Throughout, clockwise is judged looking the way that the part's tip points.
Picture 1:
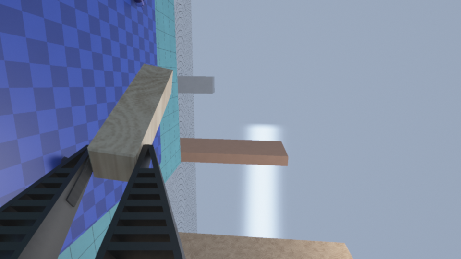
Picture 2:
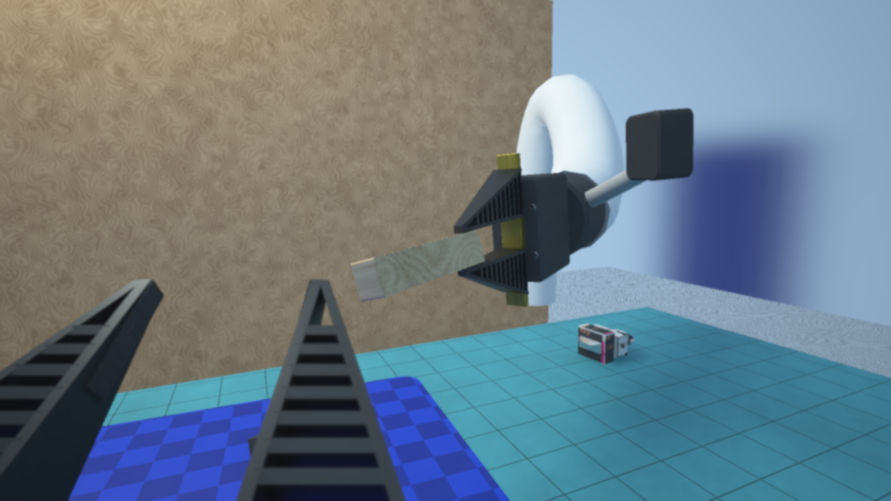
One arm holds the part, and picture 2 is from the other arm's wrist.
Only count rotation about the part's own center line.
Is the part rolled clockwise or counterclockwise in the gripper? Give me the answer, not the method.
clockwise

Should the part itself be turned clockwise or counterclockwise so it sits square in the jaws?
counterclockwise
